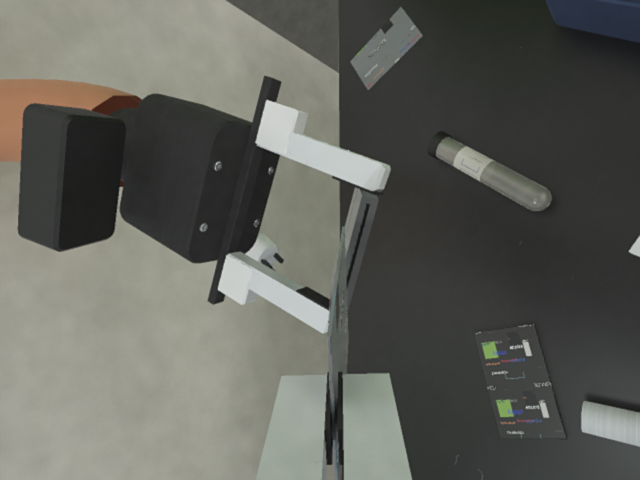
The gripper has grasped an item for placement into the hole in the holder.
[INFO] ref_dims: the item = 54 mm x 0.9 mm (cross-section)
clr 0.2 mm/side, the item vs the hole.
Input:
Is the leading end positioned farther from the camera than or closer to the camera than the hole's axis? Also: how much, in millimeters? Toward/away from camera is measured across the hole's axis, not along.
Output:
farther, 8.8 mm
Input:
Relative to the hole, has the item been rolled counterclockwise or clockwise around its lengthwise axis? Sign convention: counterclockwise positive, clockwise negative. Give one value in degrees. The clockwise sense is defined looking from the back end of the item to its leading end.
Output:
+16
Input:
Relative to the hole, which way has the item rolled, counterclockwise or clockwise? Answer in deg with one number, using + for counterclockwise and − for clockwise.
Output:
+16
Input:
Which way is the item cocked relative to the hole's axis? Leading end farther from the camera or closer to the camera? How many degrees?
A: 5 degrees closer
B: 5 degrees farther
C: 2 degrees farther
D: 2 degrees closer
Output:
A
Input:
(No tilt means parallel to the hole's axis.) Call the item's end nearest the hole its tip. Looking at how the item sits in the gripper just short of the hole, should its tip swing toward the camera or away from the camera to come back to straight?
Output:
Its tip should swing 5° away from the camera.
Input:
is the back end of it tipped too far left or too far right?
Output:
left
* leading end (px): (345,284)
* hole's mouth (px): (352,263)
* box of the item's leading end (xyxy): [342, 229, 348, 335]
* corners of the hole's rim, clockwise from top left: (366,206), (369,207), (339,317), (336,316)
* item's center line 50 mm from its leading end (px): (340,349)
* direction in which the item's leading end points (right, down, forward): [0.09, -0.32, 0.94]
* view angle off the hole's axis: 17 degrees
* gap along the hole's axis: 2.5 mm
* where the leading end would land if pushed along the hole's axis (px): (345,282)
